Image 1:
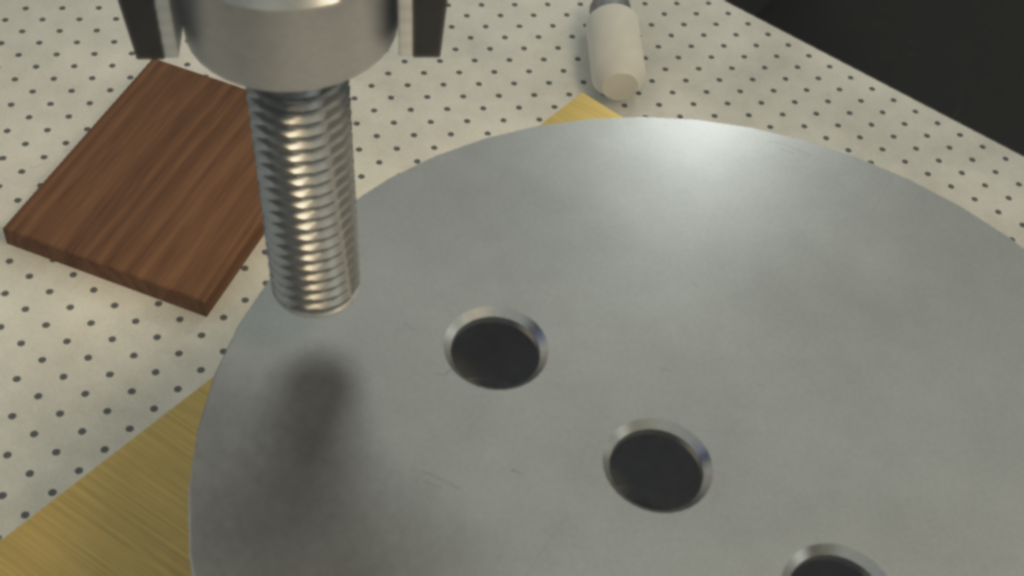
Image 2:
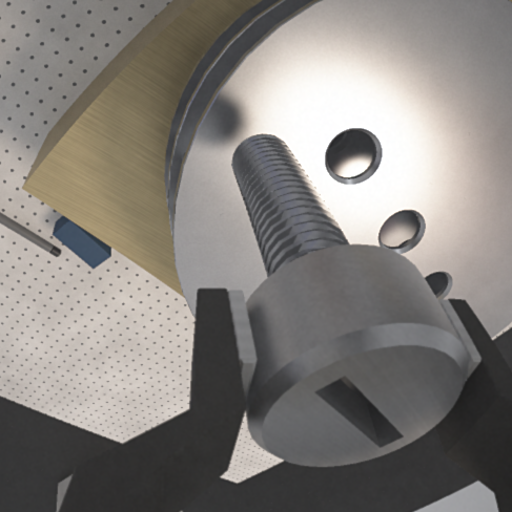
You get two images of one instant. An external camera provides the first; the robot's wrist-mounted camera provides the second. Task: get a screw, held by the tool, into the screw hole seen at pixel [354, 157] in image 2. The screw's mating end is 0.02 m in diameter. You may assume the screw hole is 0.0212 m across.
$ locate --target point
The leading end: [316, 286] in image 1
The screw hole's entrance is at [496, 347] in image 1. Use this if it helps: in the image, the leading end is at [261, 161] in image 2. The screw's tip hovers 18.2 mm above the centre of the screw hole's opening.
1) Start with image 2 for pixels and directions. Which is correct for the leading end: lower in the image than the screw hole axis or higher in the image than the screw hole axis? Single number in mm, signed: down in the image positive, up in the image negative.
-2
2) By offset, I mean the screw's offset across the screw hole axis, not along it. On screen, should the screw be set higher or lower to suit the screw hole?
lower
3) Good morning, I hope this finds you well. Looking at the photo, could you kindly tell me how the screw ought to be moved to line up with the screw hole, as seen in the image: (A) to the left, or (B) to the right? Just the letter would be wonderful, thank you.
B
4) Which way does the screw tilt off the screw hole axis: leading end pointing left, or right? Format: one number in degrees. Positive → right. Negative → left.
3
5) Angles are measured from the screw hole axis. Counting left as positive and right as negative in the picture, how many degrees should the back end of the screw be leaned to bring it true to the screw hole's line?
-3°
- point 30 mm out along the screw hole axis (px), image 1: [508, 262]
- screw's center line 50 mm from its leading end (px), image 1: [300, 119]
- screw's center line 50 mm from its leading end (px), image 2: [304, 252]
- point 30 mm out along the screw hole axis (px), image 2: [390, 195]
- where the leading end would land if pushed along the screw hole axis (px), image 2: [249, 140]
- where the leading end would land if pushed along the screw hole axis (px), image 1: [317, 336]
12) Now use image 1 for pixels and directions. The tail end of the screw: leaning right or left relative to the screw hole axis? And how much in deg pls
left, 3°
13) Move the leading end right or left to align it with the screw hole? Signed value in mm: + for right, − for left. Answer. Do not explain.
42
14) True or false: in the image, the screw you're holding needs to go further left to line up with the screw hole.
False
